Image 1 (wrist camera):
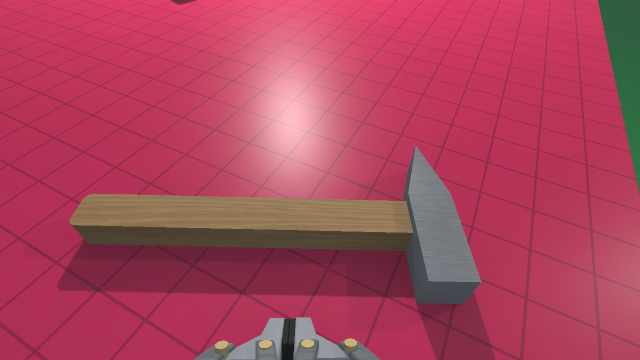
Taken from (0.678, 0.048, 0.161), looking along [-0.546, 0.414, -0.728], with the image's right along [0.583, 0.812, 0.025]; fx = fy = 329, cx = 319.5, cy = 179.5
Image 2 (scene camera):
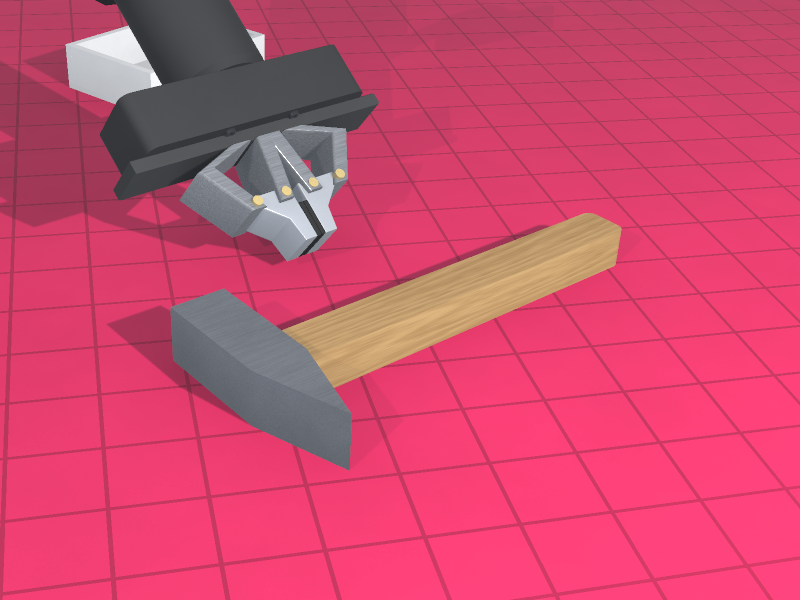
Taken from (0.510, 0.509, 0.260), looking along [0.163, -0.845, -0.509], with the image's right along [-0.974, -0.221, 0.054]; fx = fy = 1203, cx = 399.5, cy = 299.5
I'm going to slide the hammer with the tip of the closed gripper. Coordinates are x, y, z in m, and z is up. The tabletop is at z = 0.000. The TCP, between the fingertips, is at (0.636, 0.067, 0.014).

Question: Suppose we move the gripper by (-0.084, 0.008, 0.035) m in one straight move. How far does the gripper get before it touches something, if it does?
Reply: All the way

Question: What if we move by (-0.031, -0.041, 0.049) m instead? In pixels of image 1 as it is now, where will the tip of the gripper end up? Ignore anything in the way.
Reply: (118, 282)

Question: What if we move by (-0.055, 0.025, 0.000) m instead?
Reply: (274, 224)
